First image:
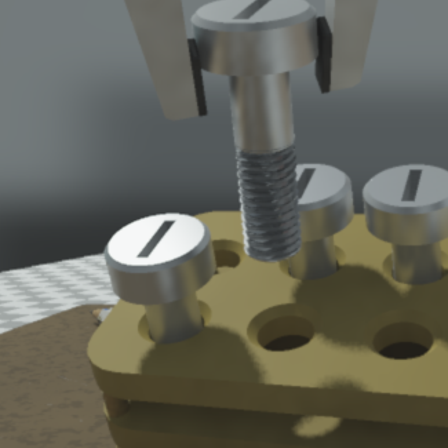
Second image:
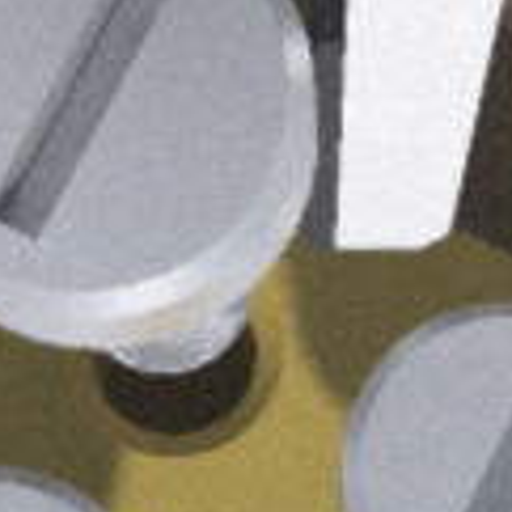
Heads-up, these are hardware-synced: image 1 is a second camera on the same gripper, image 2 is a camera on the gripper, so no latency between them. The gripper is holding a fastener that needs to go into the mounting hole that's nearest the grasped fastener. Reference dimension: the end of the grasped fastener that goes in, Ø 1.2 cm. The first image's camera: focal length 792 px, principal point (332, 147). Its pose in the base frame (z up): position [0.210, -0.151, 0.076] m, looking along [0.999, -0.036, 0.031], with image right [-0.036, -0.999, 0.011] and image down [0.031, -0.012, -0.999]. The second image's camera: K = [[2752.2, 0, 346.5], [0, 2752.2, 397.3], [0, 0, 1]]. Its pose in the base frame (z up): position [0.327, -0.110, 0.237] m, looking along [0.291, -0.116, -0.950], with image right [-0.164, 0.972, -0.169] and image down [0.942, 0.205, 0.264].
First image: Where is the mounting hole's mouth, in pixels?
(284, 326)
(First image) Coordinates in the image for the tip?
(273, 248)
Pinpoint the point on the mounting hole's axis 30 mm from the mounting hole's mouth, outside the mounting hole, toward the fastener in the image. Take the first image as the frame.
(266, 207)
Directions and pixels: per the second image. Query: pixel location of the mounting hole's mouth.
(173, 347)
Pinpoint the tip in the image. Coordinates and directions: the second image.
(165, 289)
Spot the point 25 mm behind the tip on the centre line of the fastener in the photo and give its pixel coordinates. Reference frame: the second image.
(131, 206)
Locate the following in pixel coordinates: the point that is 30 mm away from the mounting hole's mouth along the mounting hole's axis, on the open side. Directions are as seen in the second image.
(164, 265)
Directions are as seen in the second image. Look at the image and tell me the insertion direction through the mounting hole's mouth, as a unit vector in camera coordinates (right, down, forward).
[-0.04, 0.16, 0.99]
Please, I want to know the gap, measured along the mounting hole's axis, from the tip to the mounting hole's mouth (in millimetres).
20
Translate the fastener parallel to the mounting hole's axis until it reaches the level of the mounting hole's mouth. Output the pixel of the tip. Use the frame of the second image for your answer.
(171, 342)
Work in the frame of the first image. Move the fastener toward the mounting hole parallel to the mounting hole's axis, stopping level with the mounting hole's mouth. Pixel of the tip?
(285, 327)
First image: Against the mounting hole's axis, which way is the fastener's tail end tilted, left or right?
Right
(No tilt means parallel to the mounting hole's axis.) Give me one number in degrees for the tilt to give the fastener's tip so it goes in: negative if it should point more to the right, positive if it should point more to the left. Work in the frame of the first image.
-3°
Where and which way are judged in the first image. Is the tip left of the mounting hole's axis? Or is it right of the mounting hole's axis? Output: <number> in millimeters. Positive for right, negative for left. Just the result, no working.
0
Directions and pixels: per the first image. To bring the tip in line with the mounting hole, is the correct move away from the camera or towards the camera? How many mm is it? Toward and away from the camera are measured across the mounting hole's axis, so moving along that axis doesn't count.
0 mm
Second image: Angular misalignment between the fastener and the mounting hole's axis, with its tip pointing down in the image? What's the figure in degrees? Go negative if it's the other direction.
0
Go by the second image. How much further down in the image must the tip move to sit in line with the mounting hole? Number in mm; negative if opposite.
0
